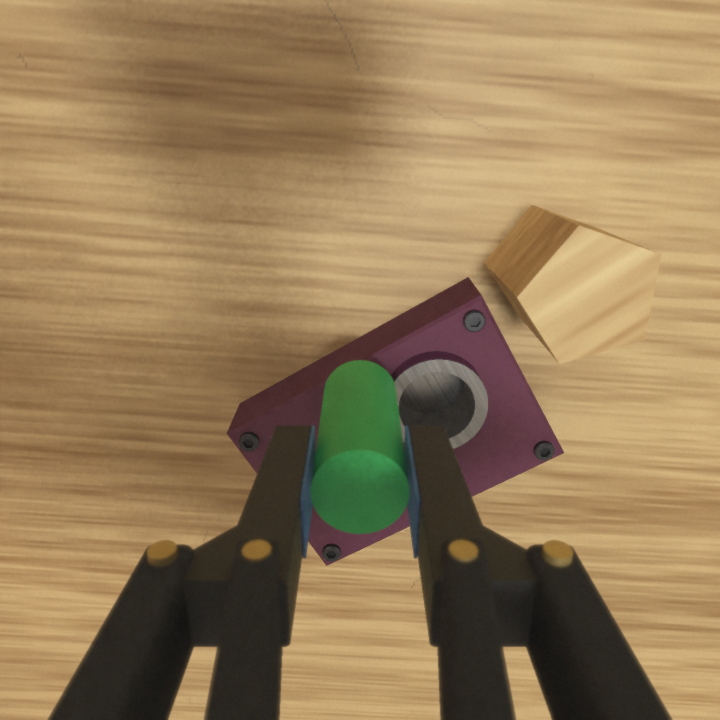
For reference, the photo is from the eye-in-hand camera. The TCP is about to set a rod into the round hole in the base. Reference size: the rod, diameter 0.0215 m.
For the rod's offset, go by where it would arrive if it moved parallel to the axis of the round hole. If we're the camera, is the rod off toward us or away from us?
toward us
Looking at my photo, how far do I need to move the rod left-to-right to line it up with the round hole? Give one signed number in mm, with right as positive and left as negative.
+22 mm
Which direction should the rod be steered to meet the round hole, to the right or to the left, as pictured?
It should be steered to the right.
